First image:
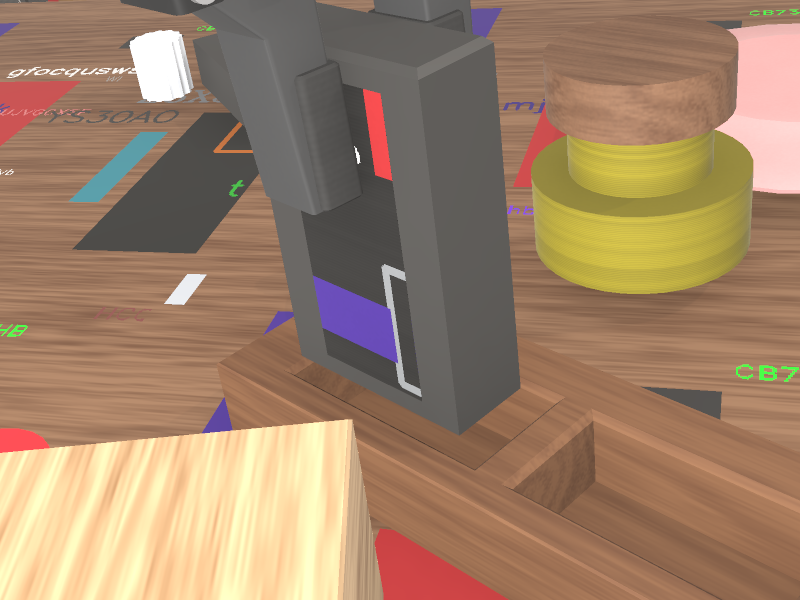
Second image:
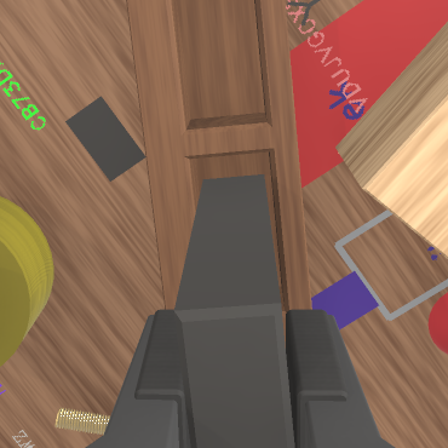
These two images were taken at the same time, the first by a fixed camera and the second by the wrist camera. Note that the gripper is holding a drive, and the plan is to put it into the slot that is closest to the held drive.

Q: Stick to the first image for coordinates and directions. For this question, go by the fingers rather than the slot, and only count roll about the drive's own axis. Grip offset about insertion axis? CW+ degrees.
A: -5°

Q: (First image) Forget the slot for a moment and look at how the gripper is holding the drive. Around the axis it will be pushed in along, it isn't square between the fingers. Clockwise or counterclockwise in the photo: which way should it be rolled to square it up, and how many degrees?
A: clockwise, 5 degrees

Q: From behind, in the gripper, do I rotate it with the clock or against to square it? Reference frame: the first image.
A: with

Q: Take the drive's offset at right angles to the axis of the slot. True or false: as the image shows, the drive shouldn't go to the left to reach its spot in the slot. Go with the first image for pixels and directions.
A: True

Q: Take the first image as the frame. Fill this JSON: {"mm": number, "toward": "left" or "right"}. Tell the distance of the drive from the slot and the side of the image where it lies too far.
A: {"mm": 2.0, "toward": "left"}

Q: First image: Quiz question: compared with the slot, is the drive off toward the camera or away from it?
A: Away from it

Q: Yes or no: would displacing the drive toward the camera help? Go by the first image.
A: Yes
